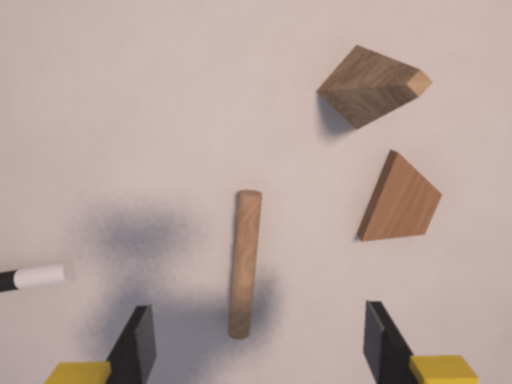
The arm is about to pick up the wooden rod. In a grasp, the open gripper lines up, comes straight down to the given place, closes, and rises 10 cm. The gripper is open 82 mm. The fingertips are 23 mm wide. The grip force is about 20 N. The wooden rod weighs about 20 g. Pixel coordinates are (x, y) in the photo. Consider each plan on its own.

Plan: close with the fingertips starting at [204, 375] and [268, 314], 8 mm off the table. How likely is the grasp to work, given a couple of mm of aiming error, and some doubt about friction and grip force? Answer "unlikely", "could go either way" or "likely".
unlikely

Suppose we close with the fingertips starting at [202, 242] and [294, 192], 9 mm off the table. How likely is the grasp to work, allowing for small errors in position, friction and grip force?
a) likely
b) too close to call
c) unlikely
b

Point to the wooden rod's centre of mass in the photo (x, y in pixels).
[244, 266]
